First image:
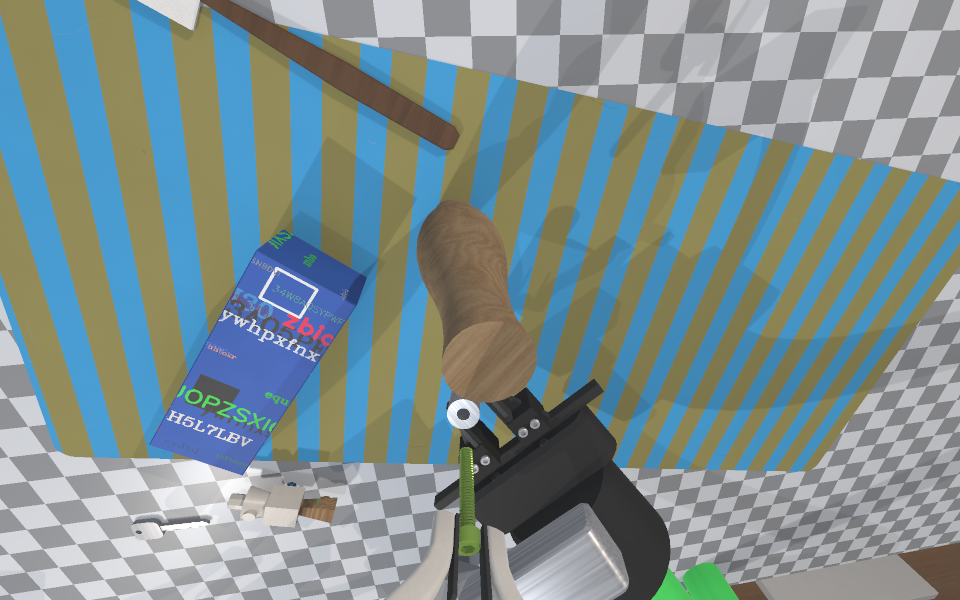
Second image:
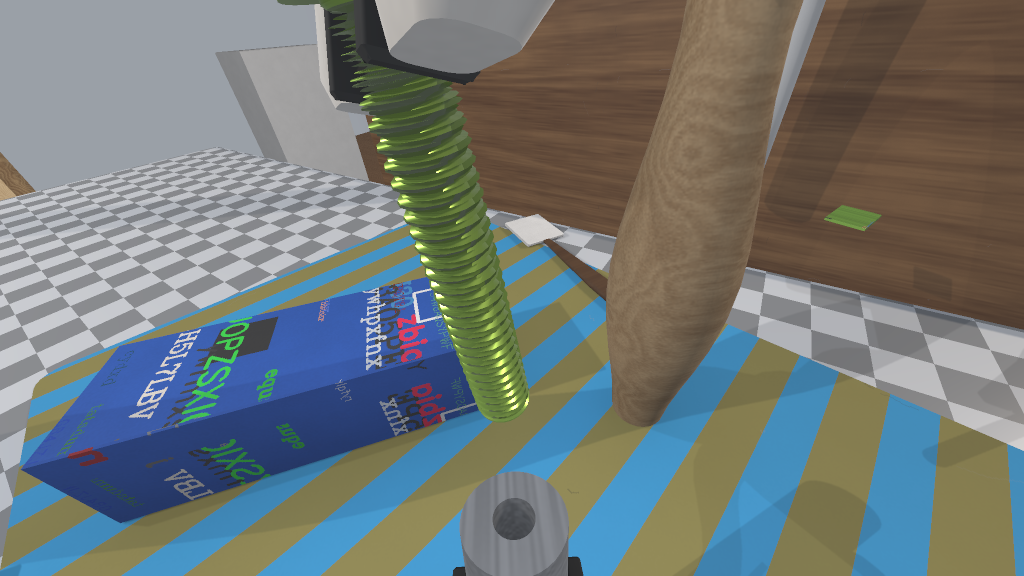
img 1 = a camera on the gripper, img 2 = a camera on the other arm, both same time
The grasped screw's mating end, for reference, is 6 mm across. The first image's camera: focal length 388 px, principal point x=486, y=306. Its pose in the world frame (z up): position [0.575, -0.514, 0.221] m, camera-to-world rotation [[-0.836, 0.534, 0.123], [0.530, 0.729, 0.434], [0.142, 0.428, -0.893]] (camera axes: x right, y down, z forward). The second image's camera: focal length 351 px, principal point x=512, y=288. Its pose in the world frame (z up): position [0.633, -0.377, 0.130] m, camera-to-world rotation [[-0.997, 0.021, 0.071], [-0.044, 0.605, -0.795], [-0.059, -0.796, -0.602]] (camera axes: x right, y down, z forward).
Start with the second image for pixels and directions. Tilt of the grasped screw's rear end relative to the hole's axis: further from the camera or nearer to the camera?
Nearer
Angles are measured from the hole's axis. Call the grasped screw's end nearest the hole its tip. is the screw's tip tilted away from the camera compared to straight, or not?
yes
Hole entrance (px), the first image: x=463, y=414
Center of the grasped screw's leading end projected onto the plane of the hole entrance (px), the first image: x=468, y=421
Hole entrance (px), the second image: x=514, y=517
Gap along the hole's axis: 25.6 mm
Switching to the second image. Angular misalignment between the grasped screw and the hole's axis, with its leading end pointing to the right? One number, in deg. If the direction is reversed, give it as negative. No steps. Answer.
8.1
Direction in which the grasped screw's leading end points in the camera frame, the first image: [-0.06, -0.50, 0.87]
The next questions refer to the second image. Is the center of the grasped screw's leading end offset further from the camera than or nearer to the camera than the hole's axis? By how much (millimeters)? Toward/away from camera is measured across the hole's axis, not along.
4.6 mm nearer
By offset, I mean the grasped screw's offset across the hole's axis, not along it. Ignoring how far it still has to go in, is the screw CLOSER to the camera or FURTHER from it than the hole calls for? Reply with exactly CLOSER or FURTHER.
CLOSER
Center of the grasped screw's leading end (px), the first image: x=466, y=451
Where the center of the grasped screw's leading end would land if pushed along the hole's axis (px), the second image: x=514, y=550
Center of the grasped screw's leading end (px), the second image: x=504, y=399
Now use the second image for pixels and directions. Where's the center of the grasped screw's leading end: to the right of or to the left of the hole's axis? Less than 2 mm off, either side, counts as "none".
none
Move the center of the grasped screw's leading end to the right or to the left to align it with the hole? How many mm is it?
0.3 mm right
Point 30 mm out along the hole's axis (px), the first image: x=458, y=449
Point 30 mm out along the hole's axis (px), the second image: x=503, y=343
